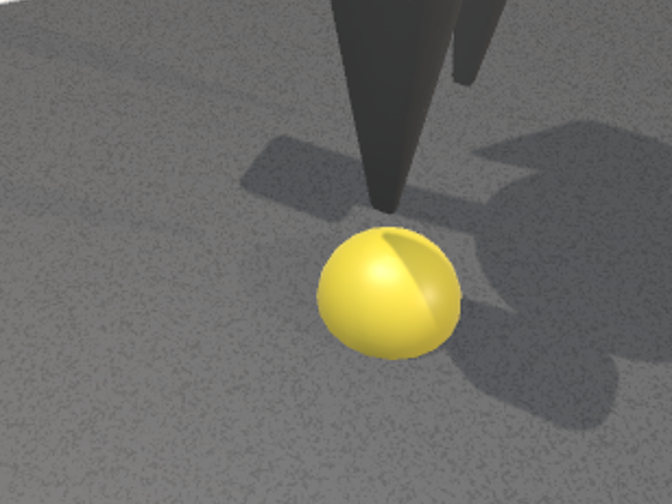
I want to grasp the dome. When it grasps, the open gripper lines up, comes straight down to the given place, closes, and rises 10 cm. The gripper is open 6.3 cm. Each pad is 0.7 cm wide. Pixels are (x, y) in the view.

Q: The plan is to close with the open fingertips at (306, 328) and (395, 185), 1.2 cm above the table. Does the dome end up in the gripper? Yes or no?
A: No
